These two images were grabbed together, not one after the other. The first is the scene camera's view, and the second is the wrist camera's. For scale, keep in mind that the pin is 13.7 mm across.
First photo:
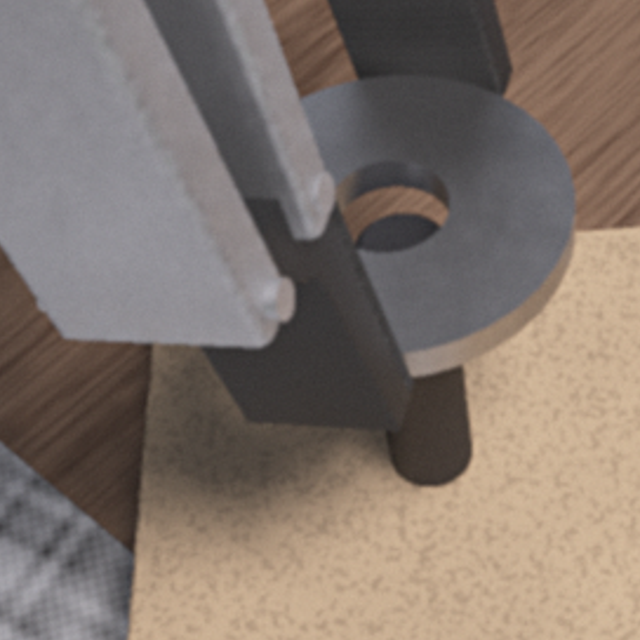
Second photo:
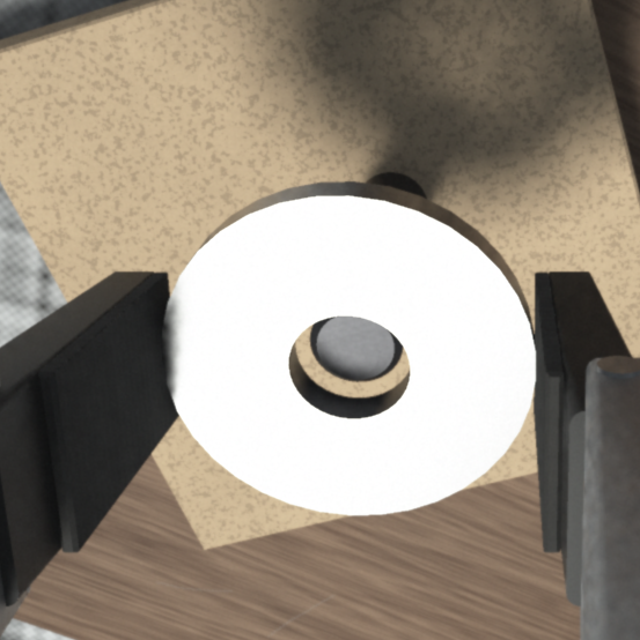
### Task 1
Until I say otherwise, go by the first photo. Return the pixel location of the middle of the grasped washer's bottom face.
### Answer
(392,232)
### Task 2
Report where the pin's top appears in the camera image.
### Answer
(400,243)
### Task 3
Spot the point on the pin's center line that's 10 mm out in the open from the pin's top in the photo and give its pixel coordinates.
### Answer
(393,195)
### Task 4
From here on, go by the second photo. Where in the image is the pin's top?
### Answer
(355,347)
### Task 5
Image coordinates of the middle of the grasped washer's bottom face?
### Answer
(355,347)
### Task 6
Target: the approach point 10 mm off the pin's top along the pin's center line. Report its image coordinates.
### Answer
(345,385)
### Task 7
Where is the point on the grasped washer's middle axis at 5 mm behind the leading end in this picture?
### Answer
(350,366)
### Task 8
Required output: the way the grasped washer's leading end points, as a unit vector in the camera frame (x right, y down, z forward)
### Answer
[0.00, -0.44, 0.90]
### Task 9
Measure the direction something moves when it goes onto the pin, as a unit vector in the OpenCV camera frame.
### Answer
[0.00, -0.44, 0.90]
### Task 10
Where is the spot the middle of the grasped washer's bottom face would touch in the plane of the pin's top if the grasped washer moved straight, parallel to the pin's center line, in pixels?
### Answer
(356,341)
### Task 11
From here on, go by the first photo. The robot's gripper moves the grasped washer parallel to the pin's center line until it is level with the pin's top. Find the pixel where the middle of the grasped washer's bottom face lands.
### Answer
(394,240)
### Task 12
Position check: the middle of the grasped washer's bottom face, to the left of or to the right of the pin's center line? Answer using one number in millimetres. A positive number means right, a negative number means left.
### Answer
-0.8
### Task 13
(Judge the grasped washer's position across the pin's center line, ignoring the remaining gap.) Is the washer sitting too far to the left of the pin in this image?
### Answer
Yes
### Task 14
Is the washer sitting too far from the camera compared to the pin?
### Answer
Yes
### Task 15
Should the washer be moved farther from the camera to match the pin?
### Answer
No
